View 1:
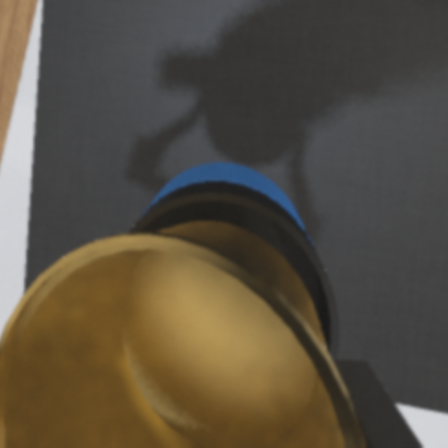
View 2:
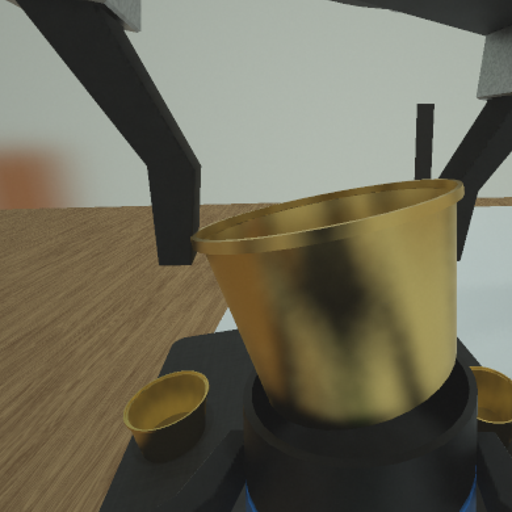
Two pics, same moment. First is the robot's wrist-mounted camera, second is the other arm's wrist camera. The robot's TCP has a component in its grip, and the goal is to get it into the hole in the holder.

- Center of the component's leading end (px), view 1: [214, 331]
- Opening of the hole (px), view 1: [215, 318]
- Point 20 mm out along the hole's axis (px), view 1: [210, 371]
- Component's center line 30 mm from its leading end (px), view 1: [167, 426]
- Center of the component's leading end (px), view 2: [361, 353]
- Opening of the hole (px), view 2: [361, 372]
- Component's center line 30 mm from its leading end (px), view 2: [337, 229]
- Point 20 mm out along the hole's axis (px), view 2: [361, 288]
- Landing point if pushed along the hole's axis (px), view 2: [361, 373]
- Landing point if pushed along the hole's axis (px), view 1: [215, 320]
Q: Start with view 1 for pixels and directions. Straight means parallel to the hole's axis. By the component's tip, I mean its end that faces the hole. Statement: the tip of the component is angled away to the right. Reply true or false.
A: true
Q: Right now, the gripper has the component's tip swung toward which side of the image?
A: Right
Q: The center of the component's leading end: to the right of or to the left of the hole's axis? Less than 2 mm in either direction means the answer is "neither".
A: neither
